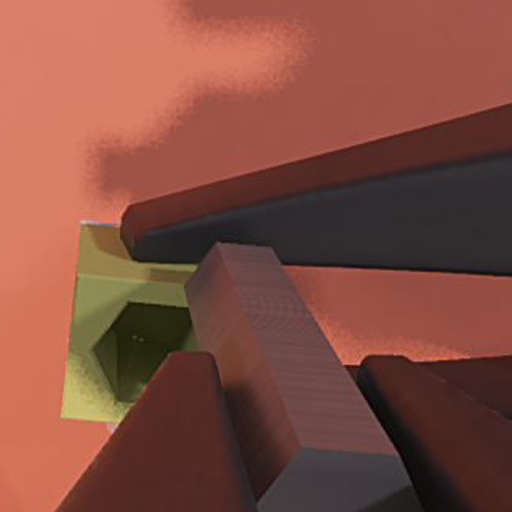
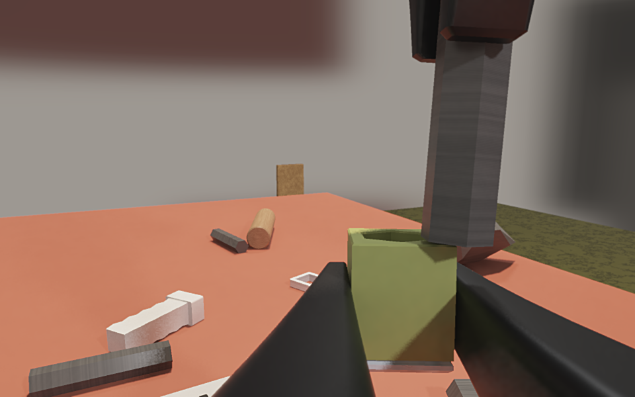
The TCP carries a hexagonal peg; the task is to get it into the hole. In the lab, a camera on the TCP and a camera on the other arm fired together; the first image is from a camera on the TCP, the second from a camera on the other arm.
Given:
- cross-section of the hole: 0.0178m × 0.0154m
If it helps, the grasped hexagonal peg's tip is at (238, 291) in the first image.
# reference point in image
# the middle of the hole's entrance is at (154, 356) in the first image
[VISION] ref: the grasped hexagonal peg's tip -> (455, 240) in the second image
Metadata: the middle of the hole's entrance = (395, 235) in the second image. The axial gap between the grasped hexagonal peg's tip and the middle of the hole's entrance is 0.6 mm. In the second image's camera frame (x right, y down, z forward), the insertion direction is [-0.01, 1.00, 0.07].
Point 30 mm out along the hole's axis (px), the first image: (165, 460)
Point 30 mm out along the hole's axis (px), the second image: (398, 108)
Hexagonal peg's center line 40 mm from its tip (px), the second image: (472, 50)
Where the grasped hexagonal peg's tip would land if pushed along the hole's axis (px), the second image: (455, 243)
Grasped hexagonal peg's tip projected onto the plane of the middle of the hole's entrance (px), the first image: (237, 289)
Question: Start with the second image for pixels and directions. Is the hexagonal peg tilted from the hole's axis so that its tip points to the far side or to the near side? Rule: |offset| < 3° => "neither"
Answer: neither
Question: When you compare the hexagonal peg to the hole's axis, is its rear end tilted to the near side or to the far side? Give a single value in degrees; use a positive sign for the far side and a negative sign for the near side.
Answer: +1
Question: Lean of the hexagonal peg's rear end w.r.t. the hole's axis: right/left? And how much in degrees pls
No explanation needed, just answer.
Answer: Right, 3°
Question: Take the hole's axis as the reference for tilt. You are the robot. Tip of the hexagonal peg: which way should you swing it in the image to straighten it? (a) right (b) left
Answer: a
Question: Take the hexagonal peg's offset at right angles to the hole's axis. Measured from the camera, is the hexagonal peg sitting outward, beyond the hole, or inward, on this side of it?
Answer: Inward
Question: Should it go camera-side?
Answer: No.
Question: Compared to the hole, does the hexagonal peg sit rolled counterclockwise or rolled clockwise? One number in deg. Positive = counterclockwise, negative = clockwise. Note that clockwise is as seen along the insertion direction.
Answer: +1
